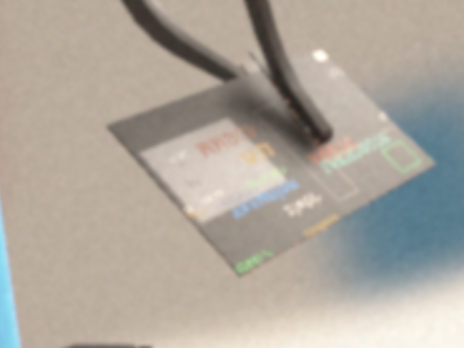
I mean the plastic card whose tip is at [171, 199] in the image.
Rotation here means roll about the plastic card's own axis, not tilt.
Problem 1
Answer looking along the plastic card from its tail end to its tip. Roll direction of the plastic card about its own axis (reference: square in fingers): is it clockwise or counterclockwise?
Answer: clockwise
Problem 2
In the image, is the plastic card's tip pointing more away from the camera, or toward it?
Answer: toward
